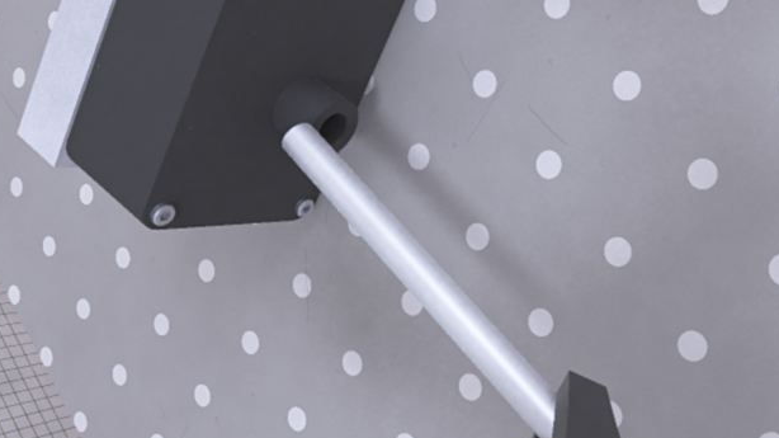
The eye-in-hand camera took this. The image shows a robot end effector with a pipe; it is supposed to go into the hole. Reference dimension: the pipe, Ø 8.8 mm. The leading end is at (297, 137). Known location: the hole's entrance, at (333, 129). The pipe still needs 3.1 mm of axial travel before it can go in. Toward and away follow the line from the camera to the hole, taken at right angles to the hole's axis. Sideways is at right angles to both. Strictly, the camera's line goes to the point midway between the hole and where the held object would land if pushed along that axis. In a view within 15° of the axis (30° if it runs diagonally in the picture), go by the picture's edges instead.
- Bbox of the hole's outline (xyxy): [319, 114, 347, 145]
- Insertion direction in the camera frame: [-0.77, -0.51, 0.38]
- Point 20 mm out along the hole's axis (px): (386, 167)
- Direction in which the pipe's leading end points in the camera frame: [-0.68, -0.66, 0.33]
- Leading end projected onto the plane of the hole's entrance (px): (289, 131)

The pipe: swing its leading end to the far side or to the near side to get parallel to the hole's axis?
Far side

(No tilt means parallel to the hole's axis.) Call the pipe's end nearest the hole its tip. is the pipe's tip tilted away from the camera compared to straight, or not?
no

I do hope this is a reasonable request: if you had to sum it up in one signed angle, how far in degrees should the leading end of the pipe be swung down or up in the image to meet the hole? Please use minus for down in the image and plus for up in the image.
-10°

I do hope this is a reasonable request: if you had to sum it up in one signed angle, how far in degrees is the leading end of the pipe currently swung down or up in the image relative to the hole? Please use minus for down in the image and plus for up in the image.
+10°

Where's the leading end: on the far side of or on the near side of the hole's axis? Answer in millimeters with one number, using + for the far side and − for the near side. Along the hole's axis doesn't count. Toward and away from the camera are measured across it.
-14.0
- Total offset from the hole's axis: 15.6 mm
